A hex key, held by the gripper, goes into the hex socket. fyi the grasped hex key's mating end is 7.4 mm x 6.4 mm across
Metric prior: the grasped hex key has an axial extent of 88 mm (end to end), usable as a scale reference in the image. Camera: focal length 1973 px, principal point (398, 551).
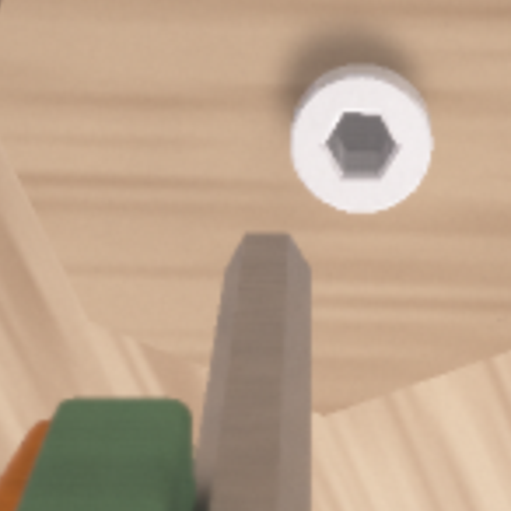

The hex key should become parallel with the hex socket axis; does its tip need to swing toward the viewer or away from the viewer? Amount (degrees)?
6° toward
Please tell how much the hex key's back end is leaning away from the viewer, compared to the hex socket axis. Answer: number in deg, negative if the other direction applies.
-6
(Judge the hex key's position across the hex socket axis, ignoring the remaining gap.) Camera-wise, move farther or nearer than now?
Farther
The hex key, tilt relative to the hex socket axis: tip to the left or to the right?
left
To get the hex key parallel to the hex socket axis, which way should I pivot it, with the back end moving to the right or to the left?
left
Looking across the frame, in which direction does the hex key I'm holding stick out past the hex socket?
To the left.
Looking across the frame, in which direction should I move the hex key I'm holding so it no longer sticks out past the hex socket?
To the right.
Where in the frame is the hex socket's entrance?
(360, 144)
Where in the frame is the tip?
(268, 267)
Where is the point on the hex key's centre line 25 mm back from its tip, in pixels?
(261, 349)
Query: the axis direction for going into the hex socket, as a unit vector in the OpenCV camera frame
[0.02, -0.47, 0.88]
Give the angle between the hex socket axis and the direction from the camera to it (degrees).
17
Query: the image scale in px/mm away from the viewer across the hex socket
9.2
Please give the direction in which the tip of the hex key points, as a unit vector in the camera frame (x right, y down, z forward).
[-0.04, -0.38, 0.92]
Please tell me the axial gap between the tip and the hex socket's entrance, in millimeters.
43.5
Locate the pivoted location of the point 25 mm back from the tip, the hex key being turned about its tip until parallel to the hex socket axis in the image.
(241, 381)
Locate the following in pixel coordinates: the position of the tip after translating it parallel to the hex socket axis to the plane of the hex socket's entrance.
(301, 126)
